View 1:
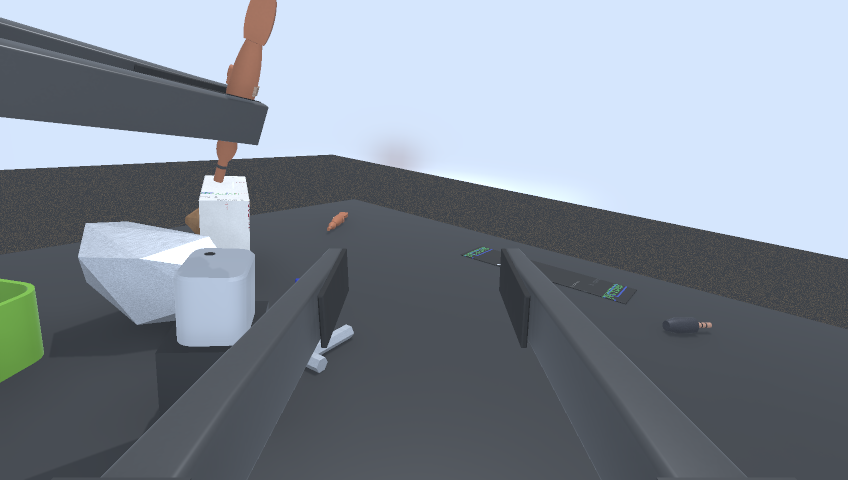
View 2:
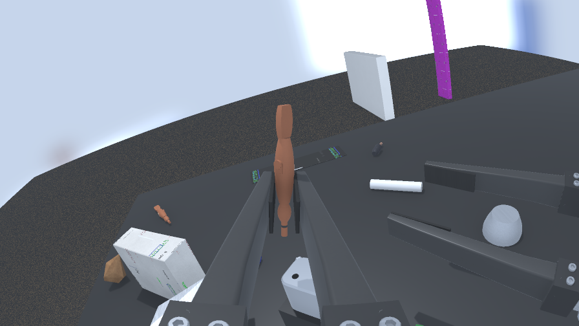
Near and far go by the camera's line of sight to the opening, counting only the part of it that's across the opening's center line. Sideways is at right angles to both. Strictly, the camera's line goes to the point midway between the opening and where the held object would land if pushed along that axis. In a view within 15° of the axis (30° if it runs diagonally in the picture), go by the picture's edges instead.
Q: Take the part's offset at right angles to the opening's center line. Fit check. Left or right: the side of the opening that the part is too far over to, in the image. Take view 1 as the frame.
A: Right

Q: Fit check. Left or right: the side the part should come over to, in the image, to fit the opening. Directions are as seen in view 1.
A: Left

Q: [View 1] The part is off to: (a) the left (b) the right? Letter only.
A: b

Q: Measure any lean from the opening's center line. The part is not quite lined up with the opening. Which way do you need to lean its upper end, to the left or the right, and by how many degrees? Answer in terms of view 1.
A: To the left, 14°

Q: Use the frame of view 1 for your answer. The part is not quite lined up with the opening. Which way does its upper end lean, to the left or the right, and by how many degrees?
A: To the right, 14°

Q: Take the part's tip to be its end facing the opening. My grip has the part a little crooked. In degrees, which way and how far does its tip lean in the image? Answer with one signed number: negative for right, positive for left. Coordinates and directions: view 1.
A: 14°

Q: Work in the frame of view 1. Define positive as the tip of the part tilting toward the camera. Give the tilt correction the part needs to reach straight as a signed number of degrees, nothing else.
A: 10

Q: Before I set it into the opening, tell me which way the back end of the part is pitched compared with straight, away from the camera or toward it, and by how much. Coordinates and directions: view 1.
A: Toward the camera by 10°

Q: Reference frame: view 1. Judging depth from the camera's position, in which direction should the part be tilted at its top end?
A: Away from the camera's position
